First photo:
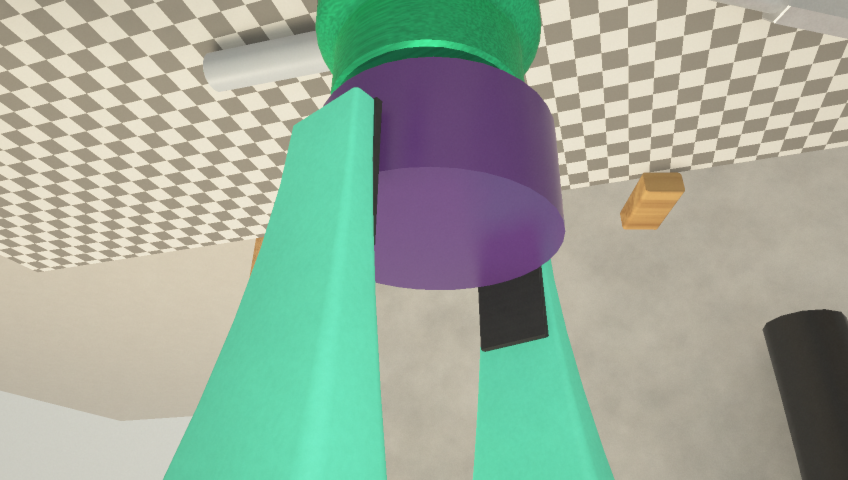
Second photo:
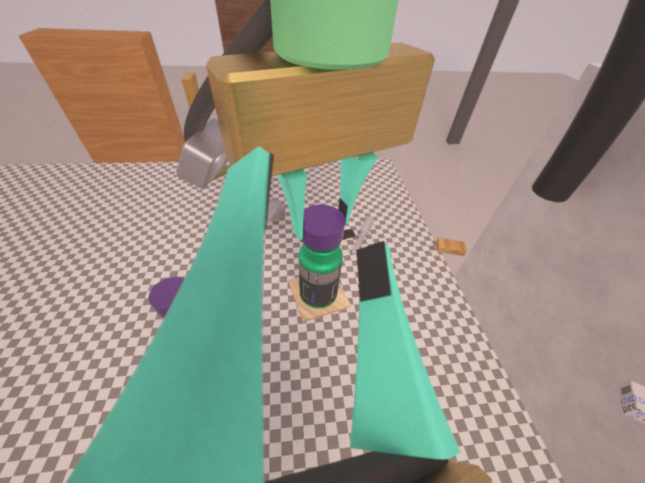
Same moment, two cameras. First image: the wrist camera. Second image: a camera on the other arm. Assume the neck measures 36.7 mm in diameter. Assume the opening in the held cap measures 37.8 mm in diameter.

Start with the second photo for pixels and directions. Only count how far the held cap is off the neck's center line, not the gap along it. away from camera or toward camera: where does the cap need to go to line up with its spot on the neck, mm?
toward camera, 1.6 mm

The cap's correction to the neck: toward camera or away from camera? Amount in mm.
Toward camera, 1.6 mm.

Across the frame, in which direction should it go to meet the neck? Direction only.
right

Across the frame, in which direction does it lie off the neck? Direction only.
left

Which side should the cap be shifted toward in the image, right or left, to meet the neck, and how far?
Right, 0.9 mm
